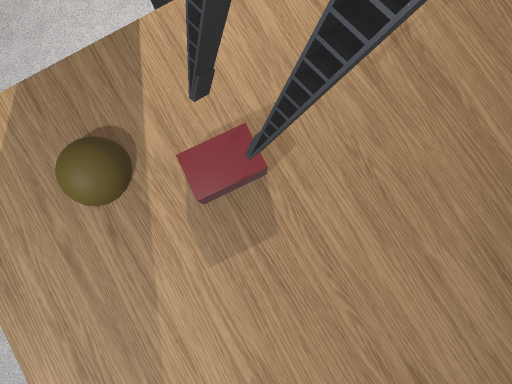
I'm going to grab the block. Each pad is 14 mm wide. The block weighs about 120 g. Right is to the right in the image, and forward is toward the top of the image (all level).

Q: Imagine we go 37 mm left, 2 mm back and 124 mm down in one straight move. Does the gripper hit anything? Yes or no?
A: Yes
